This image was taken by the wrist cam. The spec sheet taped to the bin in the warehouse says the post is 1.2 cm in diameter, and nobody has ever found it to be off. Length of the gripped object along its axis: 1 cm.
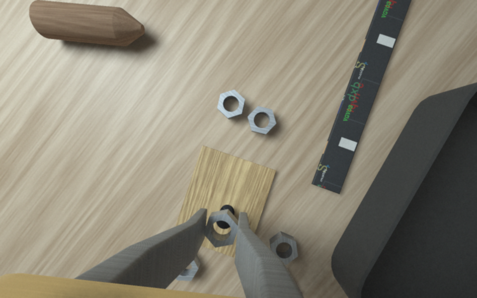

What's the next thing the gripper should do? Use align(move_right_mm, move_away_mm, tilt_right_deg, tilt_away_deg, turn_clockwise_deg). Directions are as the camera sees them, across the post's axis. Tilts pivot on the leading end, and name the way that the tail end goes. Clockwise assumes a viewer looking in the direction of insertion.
align(0.0, 0.1, 0, 0, 0)
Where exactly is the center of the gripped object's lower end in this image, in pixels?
(222, 224)
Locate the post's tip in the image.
(224, 221)
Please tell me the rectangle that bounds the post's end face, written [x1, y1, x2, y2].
[215, 212, 232, 229]
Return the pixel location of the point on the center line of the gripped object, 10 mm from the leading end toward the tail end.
(221, 230)
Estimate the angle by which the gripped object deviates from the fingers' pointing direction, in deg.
0°
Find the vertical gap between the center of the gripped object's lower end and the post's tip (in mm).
8.3 mm
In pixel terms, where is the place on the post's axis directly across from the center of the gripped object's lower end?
(222, 225)
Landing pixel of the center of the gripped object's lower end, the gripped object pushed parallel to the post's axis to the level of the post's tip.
(224, 220)
